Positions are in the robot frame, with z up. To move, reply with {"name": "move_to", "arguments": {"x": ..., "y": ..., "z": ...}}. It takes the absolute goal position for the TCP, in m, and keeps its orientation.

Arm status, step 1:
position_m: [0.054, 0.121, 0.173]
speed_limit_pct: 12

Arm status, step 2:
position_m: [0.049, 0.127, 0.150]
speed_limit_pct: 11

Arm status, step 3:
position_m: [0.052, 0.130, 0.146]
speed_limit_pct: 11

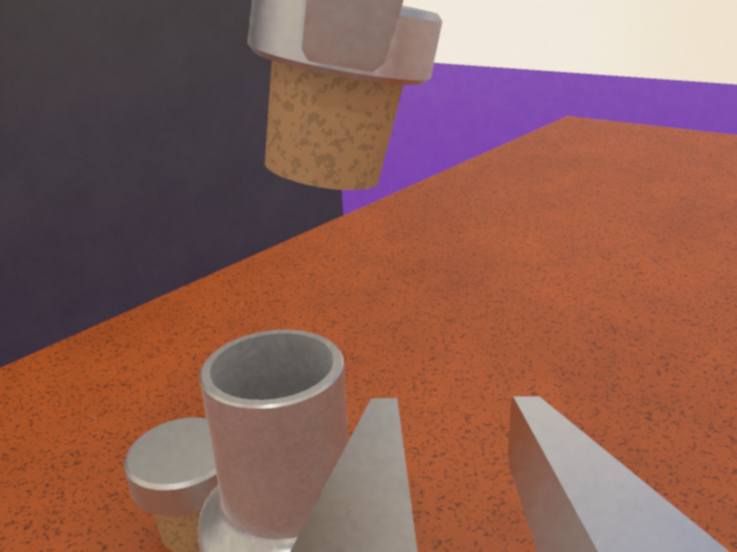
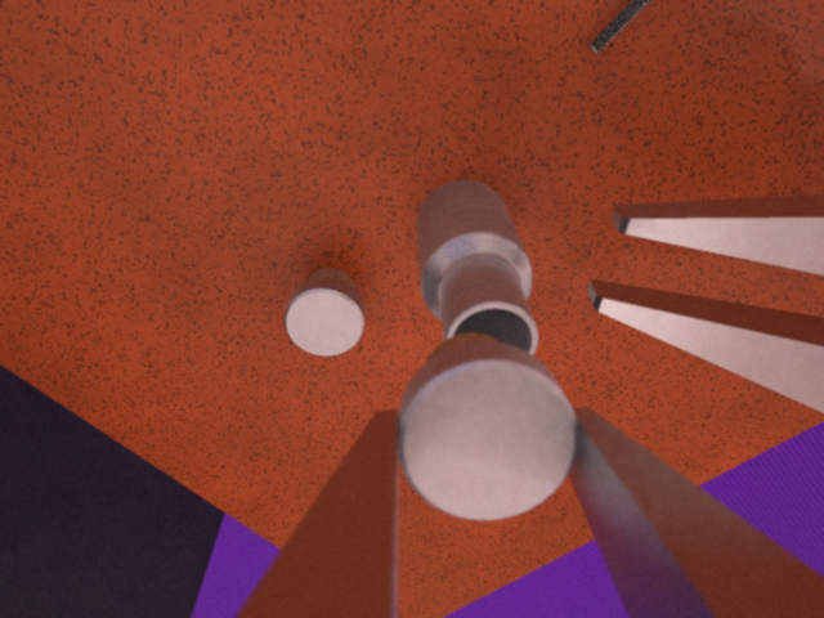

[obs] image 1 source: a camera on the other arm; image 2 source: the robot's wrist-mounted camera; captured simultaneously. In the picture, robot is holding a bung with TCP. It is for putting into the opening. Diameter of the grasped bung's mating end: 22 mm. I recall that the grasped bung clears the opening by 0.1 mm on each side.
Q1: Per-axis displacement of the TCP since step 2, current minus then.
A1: [0.003, 0.003, -0.004]

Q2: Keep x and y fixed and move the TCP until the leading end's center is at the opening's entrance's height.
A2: {"name": "move_to", "arguments": {"x": 0.052, "y": 0.130, "z": 0.114}}

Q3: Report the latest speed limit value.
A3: 11%
